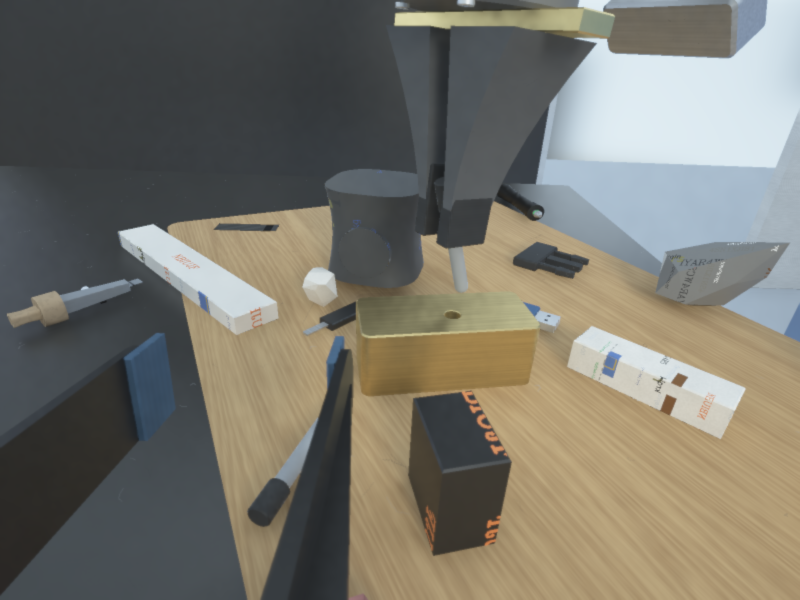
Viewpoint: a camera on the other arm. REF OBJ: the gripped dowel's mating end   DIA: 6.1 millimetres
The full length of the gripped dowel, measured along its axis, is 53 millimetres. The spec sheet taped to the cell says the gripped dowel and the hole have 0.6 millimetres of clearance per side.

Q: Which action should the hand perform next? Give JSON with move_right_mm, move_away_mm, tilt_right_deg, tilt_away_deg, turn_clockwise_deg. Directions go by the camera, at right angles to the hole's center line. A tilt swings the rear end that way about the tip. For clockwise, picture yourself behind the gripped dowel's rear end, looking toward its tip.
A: {"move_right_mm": -3.1, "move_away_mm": -10.9, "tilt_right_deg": 13, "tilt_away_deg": 9, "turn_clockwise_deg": 0}
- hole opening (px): (452, 314)
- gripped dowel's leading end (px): (462, 291)
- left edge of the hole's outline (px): (444, 313)
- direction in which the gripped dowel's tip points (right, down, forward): [0.20, 0.80, 0.57]
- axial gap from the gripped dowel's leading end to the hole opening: 6.2 mm
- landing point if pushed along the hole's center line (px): (460, 303)
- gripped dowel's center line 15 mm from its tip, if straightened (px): (465, 260)
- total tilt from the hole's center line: 16°
